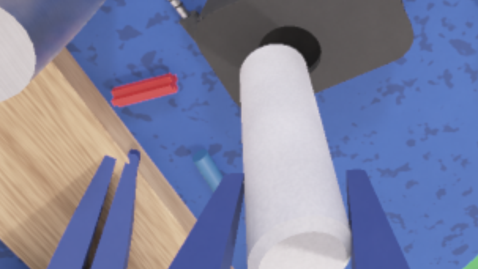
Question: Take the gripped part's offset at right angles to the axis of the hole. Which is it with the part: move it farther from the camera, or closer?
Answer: Move it closer to the camera, 2.1 mm.

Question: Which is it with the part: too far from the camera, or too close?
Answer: Too far from the camera, 2.1 mm.

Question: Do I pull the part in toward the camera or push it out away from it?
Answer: Pull it in toward the camera, 2.1 mm.

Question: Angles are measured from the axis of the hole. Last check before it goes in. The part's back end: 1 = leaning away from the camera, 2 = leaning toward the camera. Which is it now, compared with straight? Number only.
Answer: 2

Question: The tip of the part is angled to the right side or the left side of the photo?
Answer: It is angled to the left side.

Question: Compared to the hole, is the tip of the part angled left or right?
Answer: Left.

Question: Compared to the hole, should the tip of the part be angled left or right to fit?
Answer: Right.

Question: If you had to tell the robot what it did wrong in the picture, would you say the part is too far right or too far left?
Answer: I'd say it's too far left.

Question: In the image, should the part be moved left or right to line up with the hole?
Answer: Right

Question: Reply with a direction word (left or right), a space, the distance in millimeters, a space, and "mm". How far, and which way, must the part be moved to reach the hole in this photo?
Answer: right 4.9 mm
